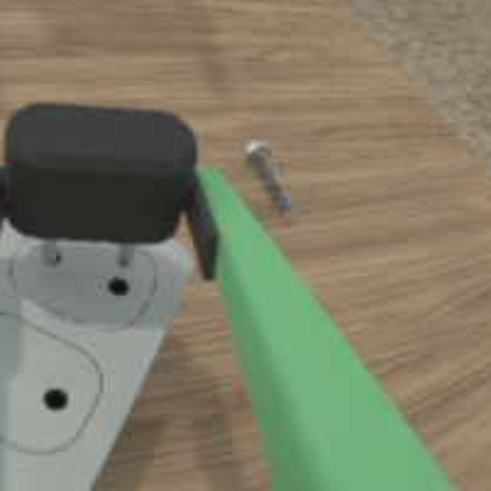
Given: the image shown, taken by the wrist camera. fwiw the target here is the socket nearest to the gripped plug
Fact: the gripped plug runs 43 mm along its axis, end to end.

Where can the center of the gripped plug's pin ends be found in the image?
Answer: (85, 260)
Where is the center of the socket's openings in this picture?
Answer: (84, 271)
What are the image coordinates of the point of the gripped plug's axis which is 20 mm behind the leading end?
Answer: (92, 207)
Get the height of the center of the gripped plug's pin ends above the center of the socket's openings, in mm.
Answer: 1.9
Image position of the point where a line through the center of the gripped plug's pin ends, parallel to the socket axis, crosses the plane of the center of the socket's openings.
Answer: (85, 264)
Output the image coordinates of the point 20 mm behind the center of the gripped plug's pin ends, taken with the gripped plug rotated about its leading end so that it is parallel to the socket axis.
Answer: (96, 208)
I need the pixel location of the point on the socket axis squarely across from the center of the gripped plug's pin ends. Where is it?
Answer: (85, 267)
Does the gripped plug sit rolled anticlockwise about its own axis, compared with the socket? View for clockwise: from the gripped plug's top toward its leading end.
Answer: Yes
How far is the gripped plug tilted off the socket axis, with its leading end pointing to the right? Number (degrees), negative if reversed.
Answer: 2.2
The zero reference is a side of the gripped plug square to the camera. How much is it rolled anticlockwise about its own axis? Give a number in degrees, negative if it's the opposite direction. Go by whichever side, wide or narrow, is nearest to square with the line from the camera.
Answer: 5.3
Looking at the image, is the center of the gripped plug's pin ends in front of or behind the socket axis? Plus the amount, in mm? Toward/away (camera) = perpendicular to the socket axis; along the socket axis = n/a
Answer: 2.2 mm behind
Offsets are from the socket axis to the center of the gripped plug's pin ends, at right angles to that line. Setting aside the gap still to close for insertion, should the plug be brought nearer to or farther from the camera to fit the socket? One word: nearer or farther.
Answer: nearer
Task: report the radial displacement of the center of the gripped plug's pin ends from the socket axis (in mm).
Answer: 2.2
